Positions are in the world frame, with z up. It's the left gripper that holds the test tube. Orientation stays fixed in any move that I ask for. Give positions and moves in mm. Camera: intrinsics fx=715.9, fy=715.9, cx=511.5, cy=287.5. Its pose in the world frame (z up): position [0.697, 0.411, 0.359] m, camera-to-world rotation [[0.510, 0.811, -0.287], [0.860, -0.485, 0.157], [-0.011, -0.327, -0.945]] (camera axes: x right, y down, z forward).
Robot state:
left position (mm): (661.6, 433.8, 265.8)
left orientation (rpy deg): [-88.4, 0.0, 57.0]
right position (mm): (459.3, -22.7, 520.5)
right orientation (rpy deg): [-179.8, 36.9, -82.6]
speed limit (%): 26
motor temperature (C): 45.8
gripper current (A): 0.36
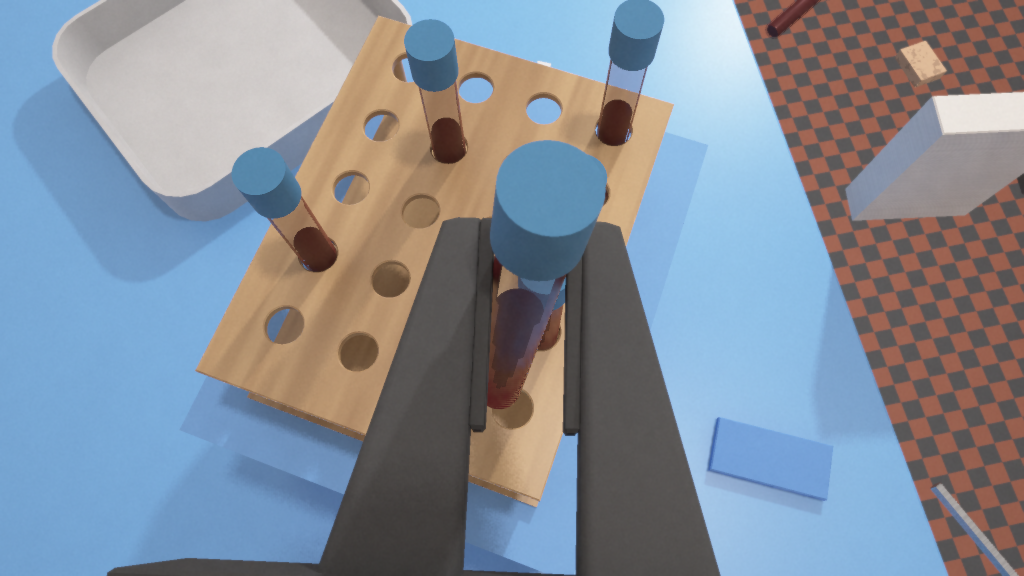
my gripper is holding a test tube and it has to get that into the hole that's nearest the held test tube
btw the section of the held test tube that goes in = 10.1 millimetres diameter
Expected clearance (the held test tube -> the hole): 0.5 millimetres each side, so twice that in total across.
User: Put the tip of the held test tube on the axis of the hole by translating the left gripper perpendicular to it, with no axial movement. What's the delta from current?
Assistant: (0.5, 2.9, 0.0)
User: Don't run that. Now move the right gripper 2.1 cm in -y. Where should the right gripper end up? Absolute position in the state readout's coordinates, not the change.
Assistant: (459.3, -43.7, 520.5)
